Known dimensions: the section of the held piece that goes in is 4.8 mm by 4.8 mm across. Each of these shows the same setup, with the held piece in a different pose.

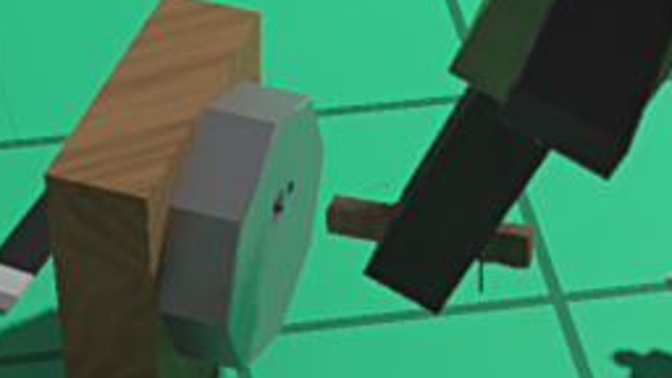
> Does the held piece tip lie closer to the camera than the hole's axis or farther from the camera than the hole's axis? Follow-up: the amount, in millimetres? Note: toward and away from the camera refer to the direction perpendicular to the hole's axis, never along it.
closer, 1 mm
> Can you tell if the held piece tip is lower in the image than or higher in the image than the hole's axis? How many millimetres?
higher, 1 mm

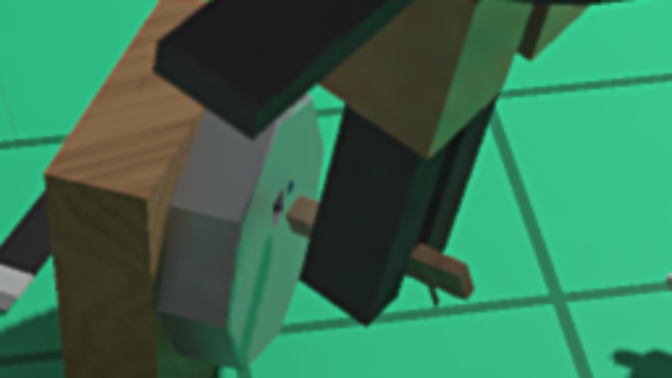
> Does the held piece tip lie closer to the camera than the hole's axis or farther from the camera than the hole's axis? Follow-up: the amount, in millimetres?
0 mm
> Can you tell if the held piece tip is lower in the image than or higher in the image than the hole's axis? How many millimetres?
0 mm

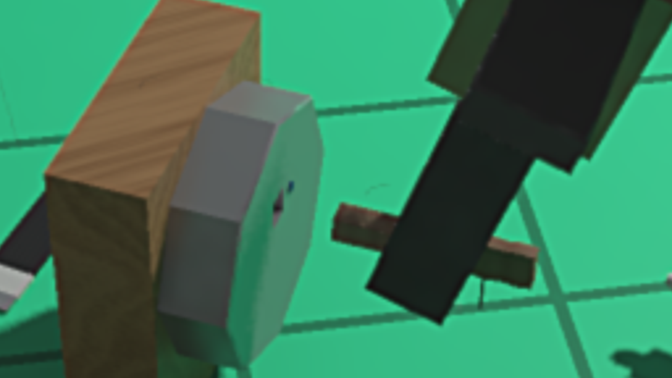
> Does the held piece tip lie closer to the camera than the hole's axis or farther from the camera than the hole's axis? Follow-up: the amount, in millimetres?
0 mm
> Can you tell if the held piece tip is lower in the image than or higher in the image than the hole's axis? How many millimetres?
0 mm

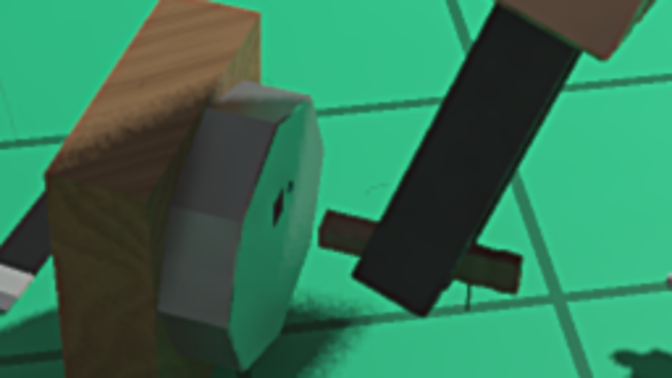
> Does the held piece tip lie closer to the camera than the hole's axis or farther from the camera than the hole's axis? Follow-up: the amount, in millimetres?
farther, 1 mm
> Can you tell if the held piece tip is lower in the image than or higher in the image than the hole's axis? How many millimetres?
lower, 2 mm

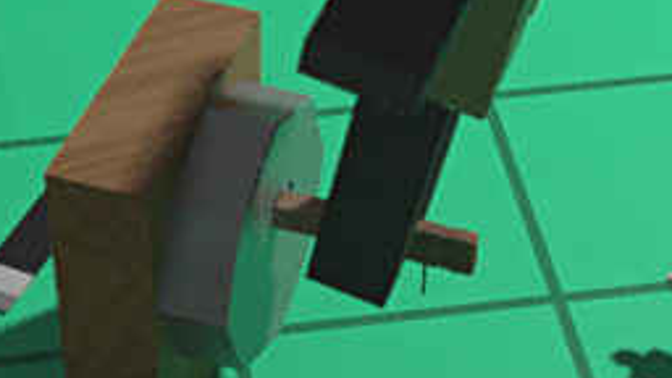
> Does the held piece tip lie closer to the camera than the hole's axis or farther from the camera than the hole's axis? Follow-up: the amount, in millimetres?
0 mm
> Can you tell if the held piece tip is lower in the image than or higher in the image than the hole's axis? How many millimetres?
0 mm

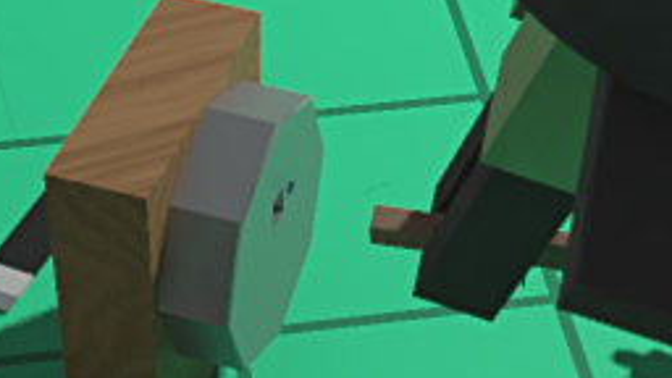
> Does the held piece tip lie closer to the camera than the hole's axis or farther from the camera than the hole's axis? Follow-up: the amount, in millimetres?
closer, 1 mm
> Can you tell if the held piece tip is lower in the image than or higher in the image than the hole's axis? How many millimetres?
higher, 1 mm

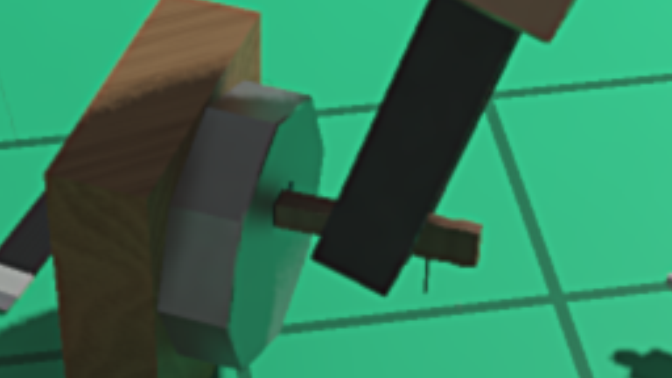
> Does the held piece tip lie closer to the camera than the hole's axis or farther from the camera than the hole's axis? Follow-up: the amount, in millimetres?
0 mm
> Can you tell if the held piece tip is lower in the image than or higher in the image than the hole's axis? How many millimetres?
0 mm

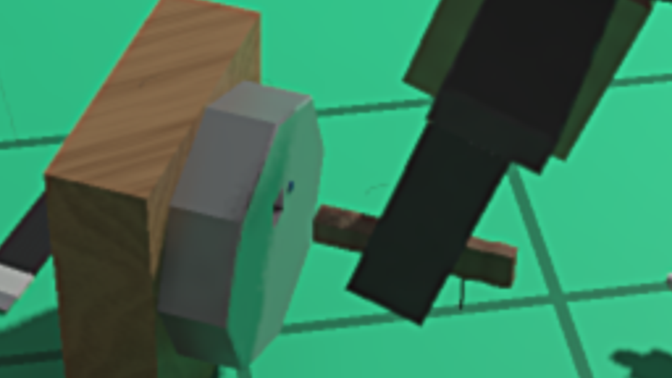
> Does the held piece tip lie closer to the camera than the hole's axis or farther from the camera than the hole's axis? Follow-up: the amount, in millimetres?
farther, 1 mm
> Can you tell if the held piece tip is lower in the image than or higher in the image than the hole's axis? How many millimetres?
lower, 1 mm
